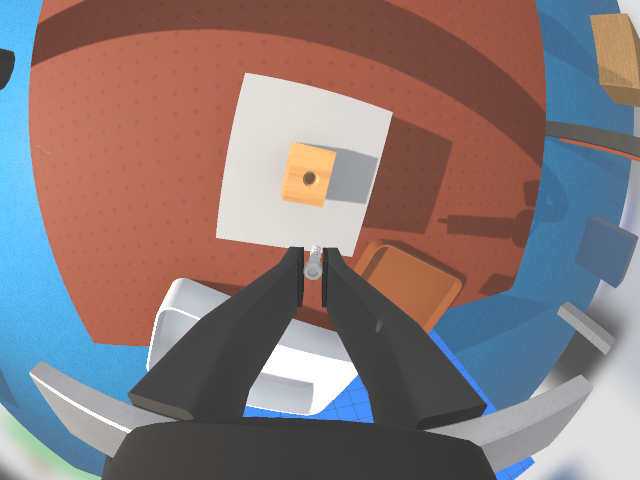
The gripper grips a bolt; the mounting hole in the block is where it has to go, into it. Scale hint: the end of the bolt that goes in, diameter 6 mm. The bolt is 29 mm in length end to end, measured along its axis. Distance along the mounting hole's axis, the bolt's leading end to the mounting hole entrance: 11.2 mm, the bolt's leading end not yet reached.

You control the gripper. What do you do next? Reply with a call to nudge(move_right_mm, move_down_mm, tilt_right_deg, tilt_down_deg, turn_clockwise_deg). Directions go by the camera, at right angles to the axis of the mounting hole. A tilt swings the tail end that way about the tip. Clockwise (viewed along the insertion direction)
nudge(-0.6, -39.3, 14, 2, 0)
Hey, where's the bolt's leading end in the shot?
(316, 249)
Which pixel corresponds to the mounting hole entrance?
(311, 179)
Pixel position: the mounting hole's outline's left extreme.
(305, 179)
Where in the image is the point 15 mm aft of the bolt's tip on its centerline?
(314, 260)
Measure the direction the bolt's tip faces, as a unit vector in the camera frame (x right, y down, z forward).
[0.04, -0.36, 0.93]
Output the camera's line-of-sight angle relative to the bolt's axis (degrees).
23
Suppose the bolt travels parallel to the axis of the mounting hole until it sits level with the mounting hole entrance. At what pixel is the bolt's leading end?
(312, 241)
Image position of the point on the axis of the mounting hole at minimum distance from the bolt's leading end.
(314, 182)
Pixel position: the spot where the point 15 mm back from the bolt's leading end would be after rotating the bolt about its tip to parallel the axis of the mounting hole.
(321, 260)
